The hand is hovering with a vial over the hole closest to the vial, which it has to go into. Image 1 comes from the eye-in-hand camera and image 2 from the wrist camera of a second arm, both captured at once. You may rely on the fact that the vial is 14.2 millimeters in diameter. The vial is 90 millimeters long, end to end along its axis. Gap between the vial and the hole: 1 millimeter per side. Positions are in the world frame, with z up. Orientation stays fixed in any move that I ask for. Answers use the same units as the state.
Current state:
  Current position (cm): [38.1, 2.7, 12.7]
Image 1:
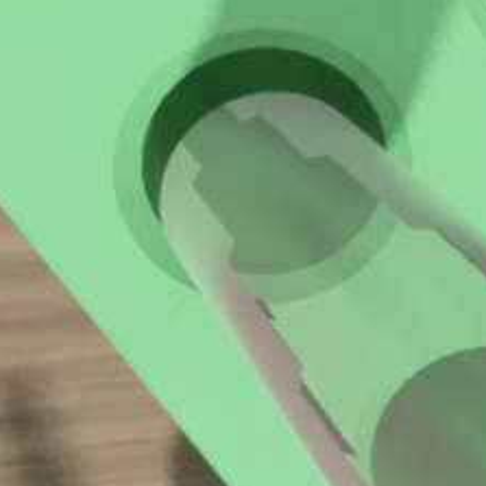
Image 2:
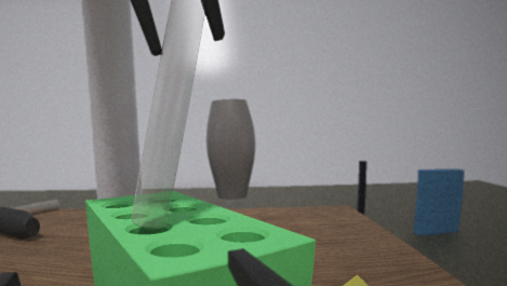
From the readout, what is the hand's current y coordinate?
2.7 cm
